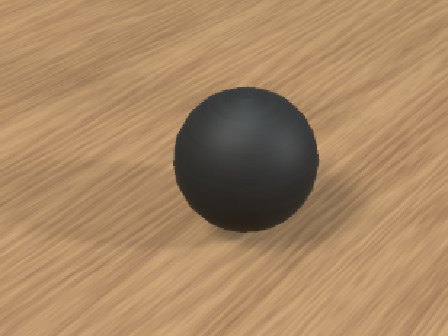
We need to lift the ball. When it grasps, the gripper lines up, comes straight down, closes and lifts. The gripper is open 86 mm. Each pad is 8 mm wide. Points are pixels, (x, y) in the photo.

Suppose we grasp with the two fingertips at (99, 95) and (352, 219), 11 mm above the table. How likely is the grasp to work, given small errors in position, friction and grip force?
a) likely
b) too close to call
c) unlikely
b
